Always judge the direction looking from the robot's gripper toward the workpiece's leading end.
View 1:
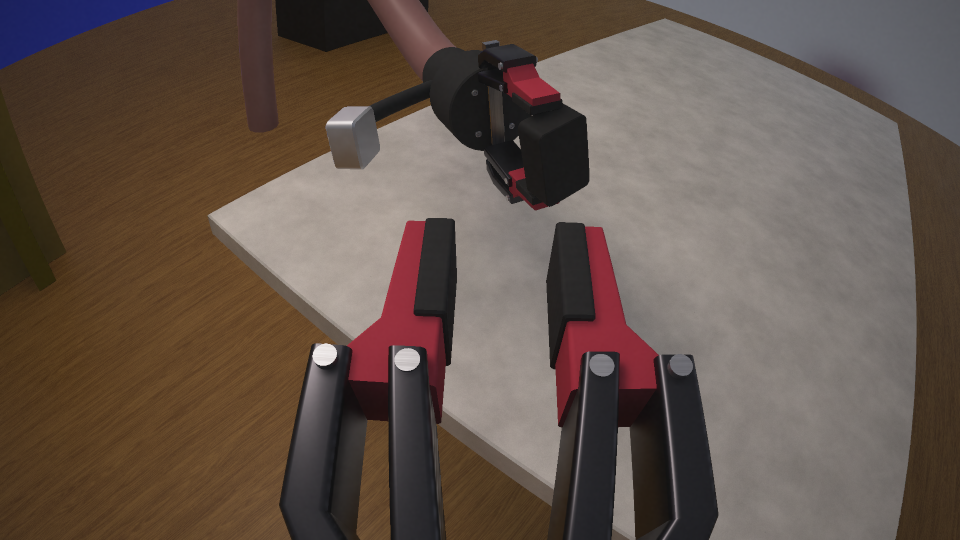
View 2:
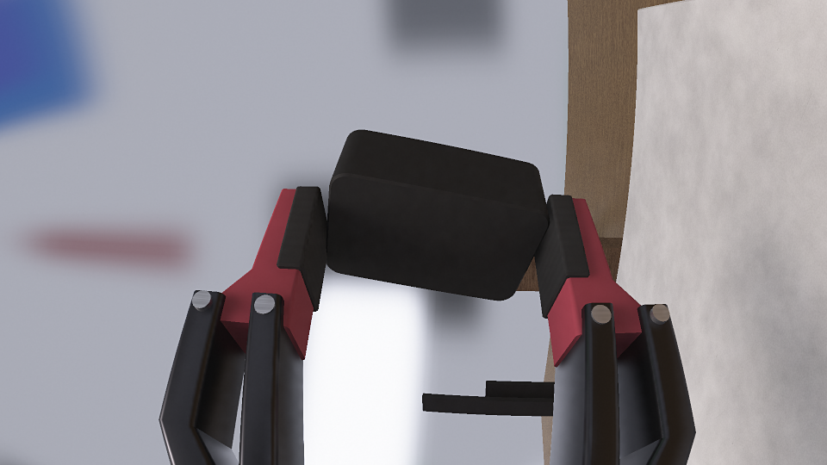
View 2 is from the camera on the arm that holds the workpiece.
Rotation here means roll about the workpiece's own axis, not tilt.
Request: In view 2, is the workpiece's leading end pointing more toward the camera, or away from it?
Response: away
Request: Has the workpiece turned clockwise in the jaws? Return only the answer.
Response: yes
